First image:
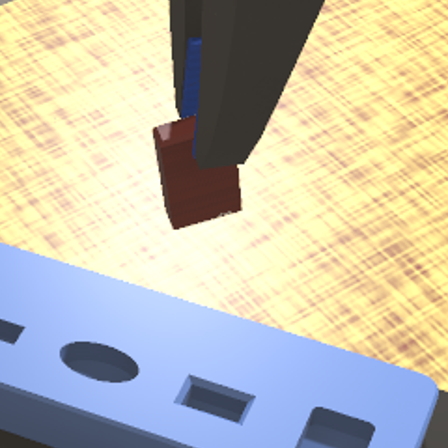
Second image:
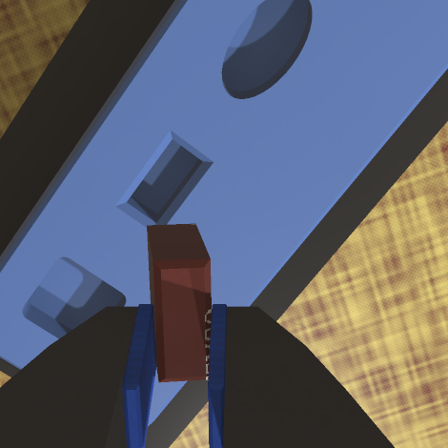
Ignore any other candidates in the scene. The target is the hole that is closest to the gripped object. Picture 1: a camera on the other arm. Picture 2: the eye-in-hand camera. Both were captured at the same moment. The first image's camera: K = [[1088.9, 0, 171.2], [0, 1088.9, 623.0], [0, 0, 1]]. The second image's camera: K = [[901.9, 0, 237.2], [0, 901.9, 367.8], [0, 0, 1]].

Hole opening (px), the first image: (214, 399)
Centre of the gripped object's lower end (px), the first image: (204, 213)
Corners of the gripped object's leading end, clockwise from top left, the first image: (170, 215), (231, 197), (237, 212), (176, 229)
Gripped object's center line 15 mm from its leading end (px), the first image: (195, 150)
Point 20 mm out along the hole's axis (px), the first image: (218, 345)
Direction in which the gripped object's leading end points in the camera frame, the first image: [0.13, 0.52, 0.85]
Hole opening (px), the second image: (164, 184)
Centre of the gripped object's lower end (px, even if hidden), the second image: (173, 276)
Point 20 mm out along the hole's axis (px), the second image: (160, 217)
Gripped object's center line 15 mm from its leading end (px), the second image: (180, 308)
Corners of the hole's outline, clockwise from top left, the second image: (172, 141), (202, 163), (156, 225), (125, 204)
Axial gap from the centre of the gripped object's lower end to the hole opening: 57.5 mm
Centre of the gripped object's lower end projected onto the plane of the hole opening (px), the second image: (179, 163)
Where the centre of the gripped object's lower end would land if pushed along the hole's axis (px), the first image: (196, 393)

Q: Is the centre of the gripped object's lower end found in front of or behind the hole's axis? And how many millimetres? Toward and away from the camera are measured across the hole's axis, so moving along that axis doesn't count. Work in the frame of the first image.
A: 1.7 mm behind

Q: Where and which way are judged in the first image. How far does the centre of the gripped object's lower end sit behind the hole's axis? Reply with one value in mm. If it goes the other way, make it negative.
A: +1.7

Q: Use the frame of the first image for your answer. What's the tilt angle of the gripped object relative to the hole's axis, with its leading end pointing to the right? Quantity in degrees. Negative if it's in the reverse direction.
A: +8

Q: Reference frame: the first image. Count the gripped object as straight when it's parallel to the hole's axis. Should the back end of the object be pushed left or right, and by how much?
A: Right, 8°

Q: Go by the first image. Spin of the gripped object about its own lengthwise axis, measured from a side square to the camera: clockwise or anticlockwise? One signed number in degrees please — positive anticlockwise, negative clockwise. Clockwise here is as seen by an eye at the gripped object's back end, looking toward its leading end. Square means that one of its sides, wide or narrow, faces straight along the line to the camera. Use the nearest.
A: +11

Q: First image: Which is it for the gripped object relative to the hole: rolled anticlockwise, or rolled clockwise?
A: Anticlockwise

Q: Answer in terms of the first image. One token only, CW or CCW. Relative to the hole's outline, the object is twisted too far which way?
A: CCW

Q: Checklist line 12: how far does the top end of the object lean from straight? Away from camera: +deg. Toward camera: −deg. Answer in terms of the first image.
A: 3°
